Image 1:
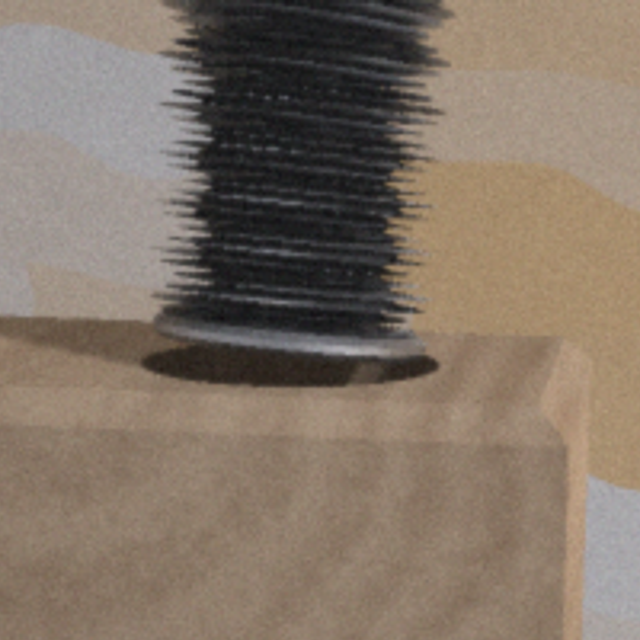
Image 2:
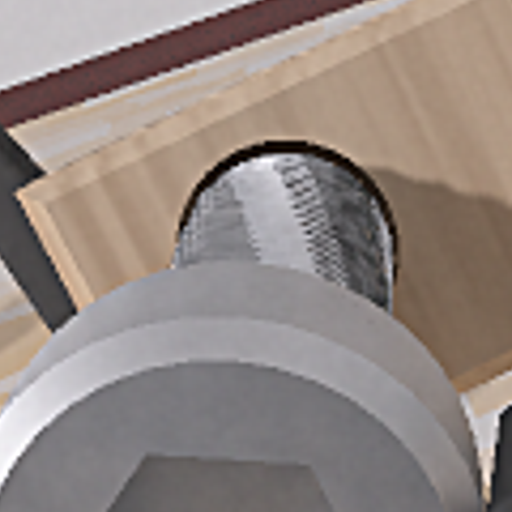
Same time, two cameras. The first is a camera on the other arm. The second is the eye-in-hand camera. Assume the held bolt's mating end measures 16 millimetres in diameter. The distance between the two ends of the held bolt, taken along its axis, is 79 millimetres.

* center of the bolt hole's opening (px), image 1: (292, 362)
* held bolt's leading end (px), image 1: (290, 346)
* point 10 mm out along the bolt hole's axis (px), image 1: (287, 180)
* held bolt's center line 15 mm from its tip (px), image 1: (306, 68)
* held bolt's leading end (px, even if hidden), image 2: (290, 251)
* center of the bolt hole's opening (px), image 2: (288, 250)
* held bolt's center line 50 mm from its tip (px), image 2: (255, 424)
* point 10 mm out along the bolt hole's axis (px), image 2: (287, 263)
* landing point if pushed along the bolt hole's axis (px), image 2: (290, 250)
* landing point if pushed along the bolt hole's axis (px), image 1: (290, 362)

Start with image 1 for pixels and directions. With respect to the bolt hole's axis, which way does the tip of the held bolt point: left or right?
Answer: left

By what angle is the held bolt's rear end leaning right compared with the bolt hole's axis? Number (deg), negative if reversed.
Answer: 5

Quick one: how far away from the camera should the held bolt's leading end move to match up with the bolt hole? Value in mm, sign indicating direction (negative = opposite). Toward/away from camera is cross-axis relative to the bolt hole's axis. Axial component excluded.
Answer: 0

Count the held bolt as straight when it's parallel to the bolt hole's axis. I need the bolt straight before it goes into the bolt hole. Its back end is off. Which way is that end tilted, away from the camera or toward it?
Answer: Away from the camera.

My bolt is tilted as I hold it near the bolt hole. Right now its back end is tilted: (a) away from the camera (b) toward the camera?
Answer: a

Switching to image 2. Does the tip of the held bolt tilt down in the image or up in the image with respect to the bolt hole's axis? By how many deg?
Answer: up, 6°
